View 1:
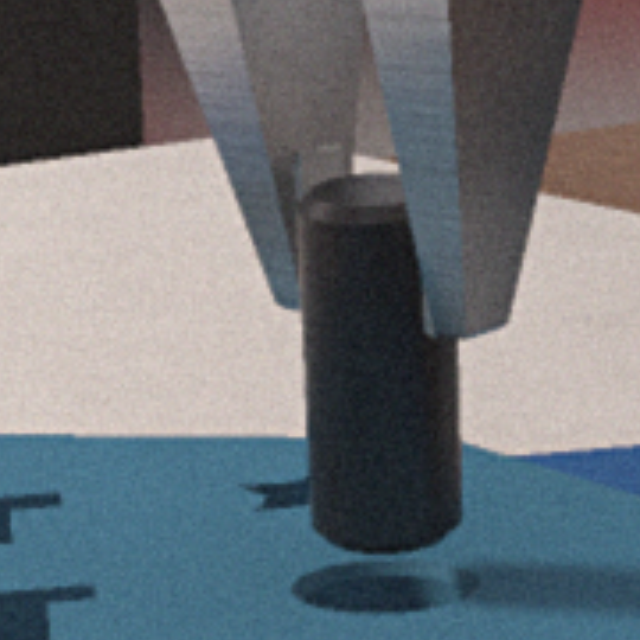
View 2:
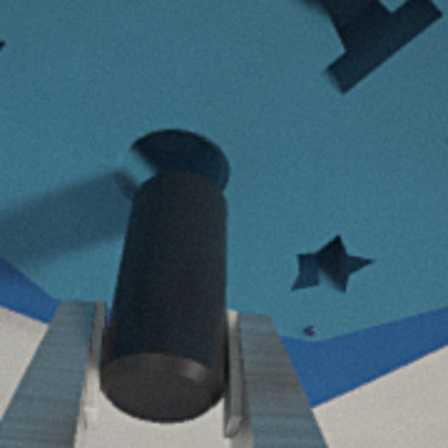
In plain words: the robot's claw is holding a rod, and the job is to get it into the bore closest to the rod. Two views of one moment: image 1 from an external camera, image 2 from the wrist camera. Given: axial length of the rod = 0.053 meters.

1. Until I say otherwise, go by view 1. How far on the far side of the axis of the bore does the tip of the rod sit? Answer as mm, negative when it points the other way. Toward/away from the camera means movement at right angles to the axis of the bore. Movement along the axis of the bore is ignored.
3.9

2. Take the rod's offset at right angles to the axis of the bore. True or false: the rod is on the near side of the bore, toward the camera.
False

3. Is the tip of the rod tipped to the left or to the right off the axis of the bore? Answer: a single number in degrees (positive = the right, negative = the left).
0

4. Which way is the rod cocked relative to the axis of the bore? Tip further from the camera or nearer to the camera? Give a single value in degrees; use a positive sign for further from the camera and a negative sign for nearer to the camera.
5
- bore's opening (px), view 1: [384, 585]
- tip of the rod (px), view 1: [387, 531]
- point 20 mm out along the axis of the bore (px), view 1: [381, 455]
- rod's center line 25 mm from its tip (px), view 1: [381, 372]
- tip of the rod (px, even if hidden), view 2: [180, 204]
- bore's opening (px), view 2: [171, 173]
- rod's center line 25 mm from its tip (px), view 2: [171, 282]
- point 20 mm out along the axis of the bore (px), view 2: [169, 234]
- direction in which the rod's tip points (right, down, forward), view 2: [0.11, -0.81, 0.57]
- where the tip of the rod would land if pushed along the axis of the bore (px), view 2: [180, 183]
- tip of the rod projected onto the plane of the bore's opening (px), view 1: [388, 578]

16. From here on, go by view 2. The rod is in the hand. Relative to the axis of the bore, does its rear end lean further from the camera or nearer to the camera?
nearer

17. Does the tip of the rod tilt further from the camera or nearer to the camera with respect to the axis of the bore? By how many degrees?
4 deg further
